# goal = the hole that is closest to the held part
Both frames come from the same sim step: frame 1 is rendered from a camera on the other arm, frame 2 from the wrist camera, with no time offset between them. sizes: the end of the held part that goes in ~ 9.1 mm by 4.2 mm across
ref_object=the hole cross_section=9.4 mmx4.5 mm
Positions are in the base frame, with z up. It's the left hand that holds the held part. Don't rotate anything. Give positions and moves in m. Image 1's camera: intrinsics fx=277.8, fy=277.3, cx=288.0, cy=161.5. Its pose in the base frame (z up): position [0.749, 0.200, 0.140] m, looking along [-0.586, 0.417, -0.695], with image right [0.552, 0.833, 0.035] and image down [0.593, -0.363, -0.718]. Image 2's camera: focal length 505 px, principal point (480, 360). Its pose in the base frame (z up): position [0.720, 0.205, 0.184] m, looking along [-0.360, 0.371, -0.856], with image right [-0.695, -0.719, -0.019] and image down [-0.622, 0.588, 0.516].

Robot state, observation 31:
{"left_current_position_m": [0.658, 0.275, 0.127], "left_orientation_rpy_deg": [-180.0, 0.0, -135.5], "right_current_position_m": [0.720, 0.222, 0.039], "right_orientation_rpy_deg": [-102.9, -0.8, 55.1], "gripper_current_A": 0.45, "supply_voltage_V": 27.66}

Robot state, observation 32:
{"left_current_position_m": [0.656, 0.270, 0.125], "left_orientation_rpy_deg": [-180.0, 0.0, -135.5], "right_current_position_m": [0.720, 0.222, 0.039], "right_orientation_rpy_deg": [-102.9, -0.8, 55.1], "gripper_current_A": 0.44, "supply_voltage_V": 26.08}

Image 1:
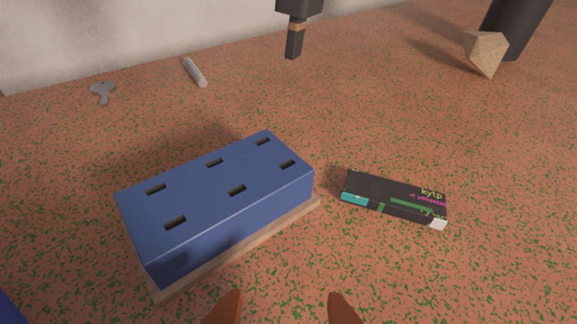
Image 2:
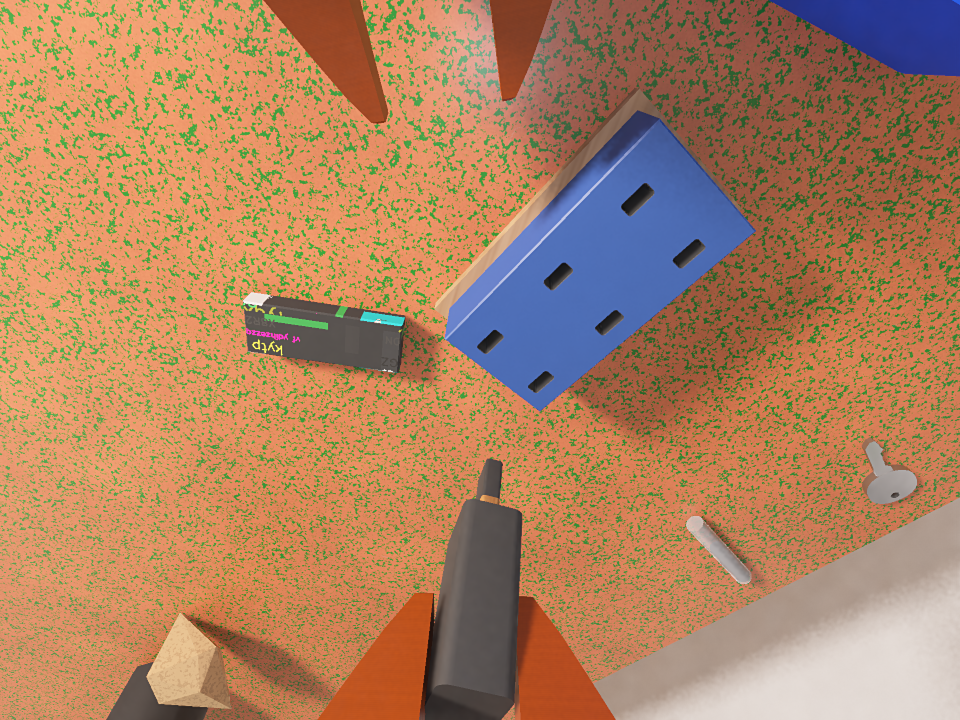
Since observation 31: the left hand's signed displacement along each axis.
[-0.002, -0.005, -0.002]
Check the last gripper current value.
0.44 A
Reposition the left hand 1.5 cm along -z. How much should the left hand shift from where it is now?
[0.000, 0.000, -0.015]
